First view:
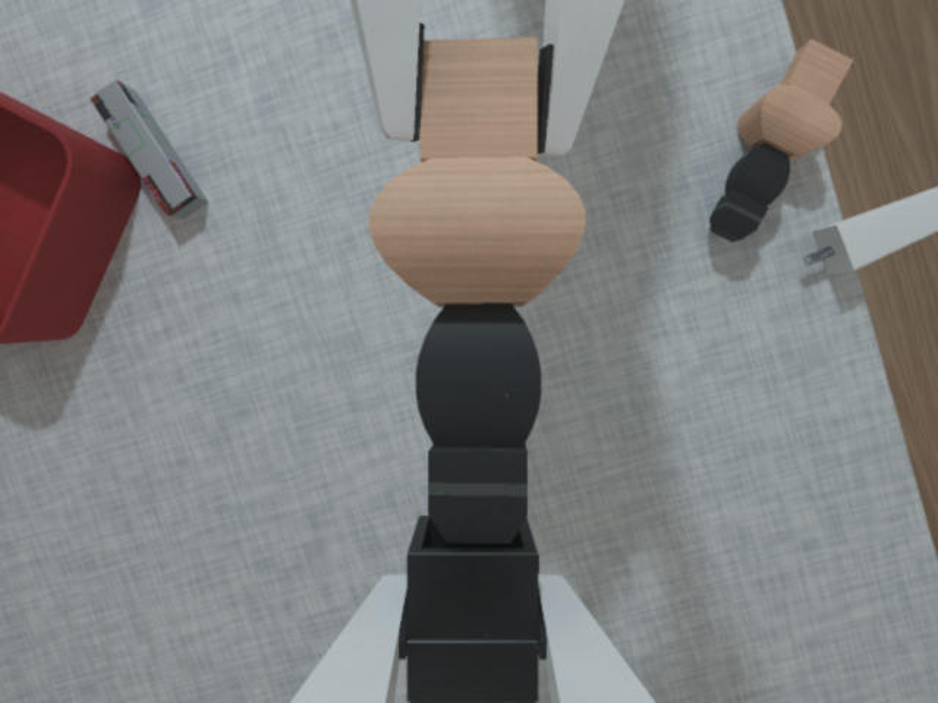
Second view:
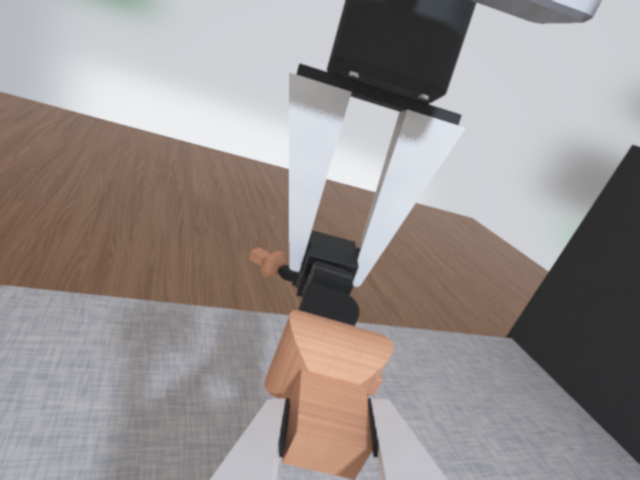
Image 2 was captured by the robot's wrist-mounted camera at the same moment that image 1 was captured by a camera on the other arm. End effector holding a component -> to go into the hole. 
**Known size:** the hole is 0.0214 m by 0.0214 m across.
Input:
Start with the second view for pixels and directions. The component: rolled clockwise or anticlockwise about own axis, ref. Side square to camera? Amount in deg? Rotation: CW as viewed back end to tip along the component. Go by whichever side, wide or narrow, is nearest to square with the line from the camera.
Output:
Clockwise, 19.4 degrees
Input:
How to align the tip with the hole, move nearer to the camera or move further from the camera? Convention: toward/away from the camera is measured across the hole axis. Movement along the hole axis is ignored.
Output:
Further
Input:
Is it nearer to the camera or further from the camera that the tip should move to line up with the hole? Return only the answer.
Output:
Further
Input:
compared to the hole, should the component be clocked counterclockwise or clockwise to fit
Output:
counterclockwise
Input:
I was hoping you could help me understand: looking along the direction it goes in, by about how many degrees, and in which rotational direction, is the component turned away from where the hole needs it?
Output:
2.7° clockwise
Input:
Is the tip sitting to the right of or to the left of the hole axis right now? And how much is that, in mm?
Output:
Left, 0.1 mm
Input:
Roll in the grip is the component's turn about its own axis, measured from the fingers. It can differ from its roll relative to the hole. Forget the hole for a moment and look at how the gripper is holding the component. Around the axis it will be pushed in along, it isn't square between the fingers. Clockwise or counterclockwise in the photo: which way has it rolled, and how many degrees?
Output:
clockwise, 19.6 degrees
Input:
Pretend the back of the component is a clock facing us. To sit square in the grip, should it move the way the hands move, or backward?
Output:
It should move backward, 19.6°.
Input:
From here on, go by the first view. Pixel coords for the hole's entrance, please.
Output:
(472, 532)
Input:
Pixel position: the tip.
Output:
(479, 533)
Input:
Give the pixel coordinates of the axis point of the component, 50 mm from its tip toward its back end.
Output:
(479, 302)
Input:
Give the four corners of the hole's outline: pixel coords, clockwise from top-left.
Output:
(428, 518), (516, 518), (524, 548), (421, 548)
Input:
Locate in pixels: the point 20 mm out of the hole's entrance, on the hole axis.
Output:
(472, 443)
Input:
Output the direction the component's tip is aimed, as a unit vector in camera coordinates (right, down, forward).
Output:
[0.00, 1.00, 0.02]
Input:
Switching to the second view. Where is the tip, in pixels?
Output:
(326, 275)
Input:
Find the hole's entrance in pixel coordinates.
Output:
(327, 282)
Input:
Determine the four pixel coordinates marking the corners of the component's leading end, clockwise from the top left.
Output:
(319, 262), (342, 269), (334, 289), (311, 282)
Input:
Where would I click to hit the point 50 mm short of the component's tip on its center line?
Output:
(326, 339)
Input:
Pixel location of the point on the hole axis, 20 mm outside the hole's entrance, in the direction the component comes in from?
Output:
(327, 304)
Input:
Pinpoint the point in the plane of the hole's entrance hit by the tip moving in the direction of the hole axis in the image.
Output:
(326, 274)
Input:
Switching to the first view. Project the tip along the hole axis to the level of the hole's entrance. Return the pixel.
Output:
(479, 539)
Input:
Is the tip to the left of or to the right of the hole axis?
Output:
Right
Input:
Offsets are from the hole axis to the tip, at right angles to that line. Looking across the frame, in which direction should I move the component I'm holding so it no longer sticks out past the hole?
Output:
To the left.
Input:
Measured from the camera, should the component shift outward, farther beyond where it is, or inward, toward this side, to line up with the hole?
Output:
Outward
